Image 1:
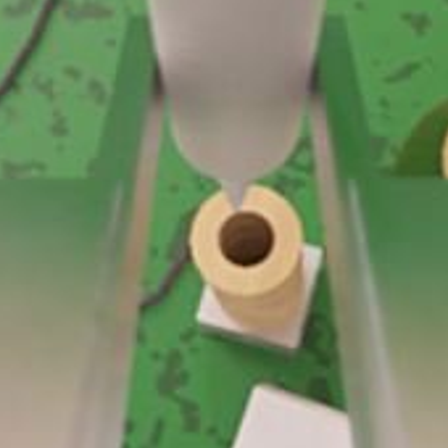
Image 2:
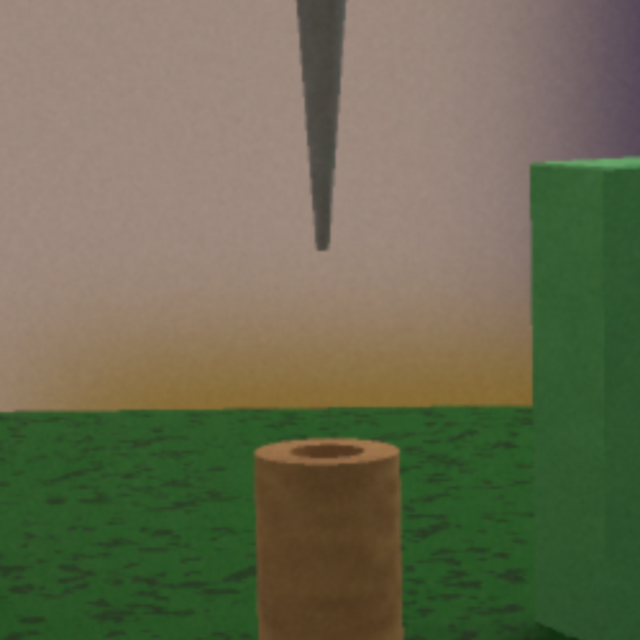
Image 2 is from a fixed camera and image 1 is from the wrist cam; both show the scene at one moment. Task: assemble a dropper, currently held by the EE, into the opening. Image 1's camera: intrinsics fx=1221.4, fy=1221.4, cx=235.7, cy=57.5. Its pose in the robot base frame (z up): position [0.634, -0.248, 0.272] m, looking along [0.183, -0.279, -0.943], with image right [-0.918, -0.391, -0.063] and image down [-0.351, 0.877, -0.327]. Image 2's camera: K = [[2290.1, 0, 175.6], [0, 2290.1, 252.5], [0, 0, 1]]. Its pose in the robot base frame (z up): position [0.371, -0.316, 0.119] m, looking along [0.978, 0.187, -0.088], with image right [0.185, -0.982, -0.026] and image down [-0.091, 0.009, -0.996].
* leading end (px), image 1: (236, 206)
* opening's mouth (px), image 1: (246, 239)
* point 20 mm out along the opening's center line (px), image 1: (239, 214)
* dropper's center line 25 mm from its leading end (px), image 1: (236, 165)
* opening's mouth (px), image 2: (326, 451)
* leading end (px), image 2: (322, 249)
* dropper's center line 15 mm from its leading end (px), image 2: (321, 132)
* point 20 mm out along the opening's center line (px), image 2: (323, 296)
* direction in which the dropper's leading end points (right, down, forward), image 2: [0.01, 0.99, 0.15]
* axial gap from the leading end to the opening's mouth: 26.0 mm
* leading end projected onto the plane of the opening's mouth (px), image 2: (326, 451)
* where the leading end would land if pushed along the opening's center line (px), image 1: (245, 239)
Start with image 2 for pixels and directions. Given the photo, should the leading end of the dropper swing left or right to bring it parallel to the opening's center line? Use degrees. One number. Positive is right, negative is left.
1
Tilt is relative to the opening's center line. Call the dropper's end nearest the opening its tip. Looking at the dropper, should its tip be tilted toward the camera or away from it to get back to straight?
toward
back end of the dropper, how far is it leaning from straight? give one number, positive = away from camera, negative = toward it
-4°
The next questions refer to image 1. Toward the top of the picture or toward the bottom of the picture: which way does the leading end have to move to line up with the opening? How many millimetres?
0.0 mm
